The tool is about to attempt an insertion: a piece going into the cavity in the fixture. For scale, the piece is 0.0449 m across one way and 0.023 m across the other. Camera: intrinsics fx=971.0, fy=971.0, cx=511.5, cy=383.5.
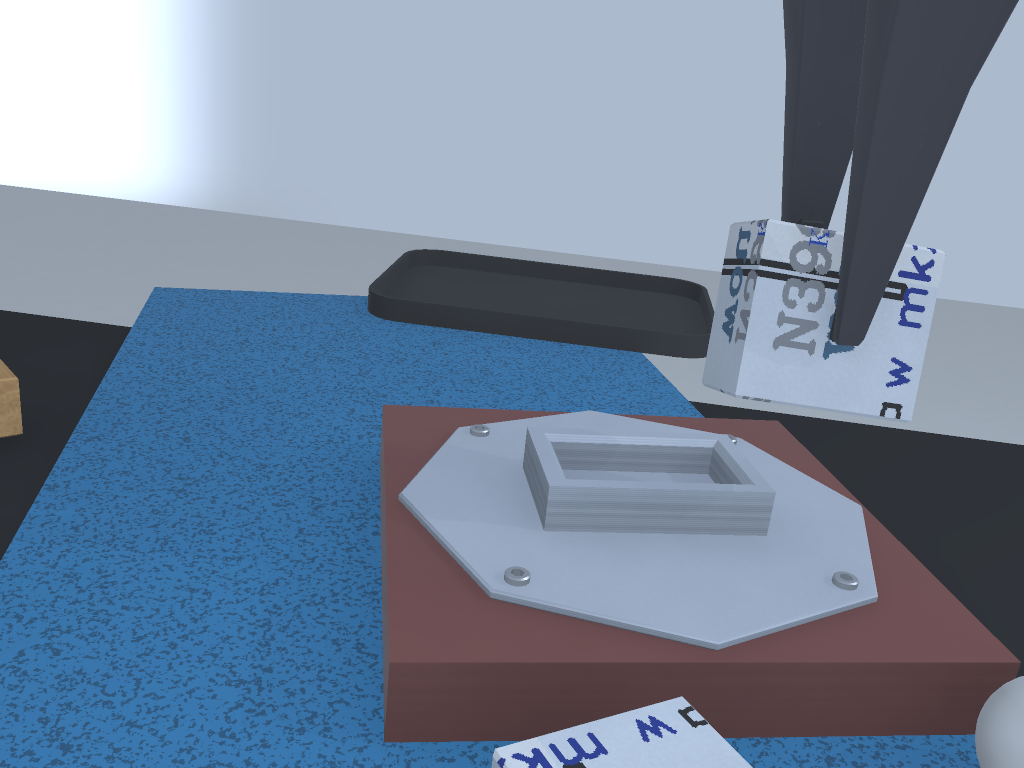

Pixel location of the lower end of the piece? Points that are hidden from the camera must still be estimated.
(802, 404)
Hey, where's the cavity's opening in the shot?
(645, 458)
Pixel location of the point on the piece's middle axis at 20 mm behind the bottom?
(818, 324)
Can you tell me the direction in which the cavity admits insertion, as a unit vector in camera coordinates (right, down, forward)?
[-0.10, 0.94, 0.34]
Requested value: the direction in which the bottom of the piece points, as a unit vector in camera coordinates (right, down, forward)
[-0.16, 0.98, 0.10]
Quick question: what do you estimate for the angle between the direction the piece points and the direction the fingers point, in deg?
14
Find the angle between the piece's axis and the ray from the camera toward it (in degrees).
86
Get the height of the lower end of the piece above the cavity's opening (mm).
25.0
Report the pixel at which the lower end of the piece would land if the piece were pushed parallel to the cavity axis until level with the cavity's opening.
(783, 495)
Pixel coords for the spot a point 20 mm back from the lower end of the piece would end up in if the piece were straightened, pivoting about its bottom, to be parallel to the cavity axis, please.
(819, 326)
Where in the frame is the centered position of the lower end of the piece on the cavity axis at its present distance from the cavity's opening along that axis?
(659, 370)
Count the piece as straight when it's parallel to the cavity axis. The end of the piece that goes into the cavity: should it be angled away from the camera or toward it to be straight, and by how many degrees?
Away from the camera, 14°
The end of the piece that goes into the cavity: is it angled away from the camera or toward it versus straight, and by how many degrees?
Toward the camera, 14°
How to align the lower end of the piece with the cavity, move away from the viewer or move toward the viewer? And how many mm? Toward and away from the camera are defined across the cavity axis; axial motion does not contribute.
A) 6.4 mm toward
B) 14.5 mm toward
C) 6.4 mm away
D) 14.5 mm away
C
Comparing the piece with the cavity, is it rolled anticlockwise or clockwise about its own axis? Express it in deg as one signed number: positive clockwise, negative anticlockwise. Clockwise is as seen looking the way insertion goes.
1
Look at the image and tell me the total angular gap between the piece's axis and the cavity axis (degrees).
14
